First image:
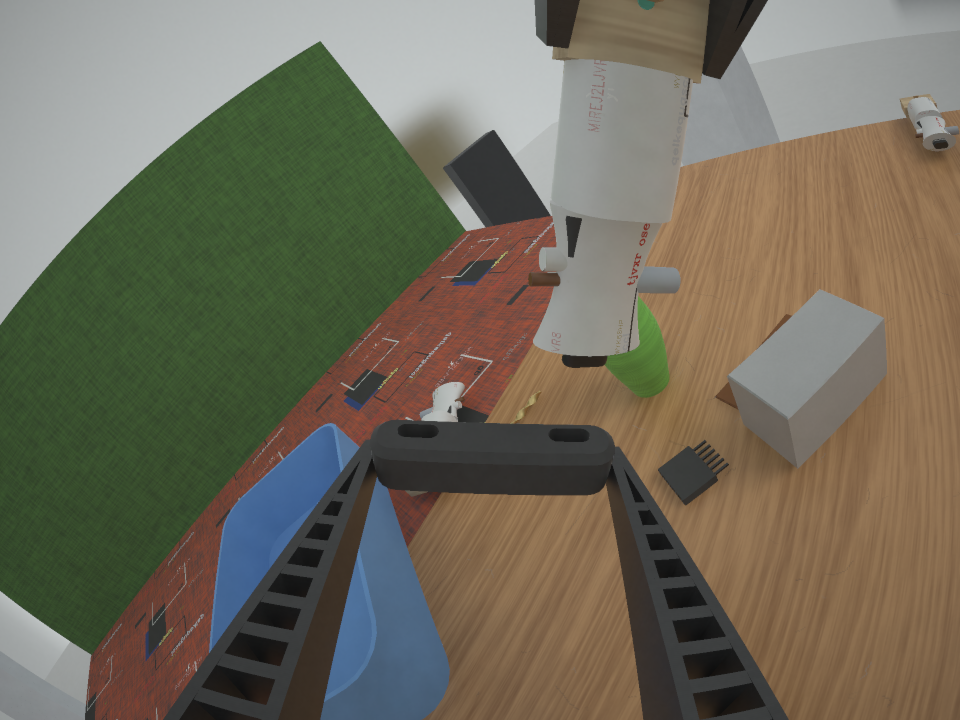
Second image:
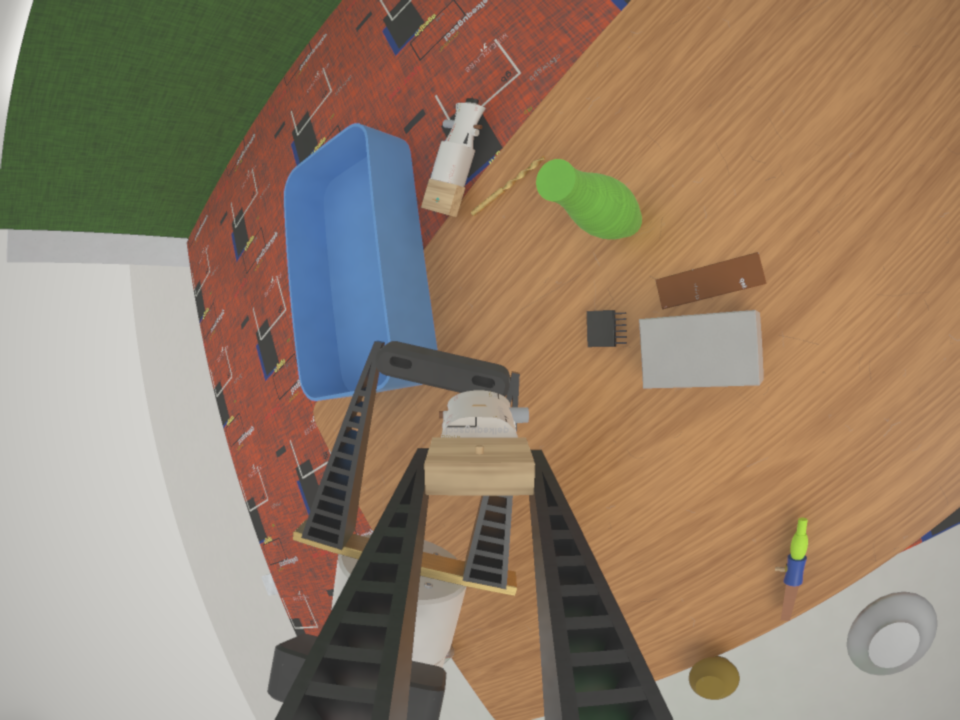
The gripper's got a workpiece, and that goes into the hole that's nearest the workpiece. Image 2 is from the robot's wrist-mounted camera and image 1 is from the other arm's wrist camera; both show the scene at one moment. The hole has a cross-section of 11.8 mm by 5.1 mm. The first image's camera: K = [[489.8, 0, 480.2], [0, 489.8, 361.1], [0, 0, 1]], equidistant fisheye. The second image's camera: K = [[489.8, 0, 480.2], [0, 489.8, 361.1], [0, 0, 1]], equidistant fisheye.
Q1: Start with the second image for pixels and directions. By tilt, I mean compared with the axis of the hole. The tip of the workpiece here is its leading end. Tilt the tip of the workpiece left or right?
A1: Right
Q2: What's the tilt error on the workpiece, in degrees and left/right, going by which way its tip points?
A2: 3° left
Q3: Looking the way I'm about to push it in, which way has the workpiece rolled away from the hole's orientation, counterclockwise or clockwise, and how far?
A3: Counterclockwise, 12°.
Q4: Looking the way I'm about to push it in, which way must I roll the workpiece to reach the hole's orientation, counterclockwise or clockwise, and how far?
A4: Clockwise, 12°.
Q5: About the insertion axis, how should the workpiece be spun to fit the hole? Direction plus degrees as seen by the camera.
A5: CW 12°
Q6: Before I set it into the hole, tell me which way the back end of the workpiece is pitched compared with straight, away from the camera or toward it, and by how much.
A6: Toward the camera by 7°
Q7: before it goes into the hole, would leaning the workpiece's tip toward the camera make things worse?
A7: no
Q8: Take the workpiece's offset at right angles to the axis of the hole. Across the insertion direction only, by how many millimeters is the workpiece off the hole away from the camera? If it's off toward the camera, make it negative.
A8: +2 mm
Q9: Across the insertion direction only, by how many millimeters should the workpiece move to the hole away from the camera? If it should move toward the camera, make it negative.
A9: -2 mm
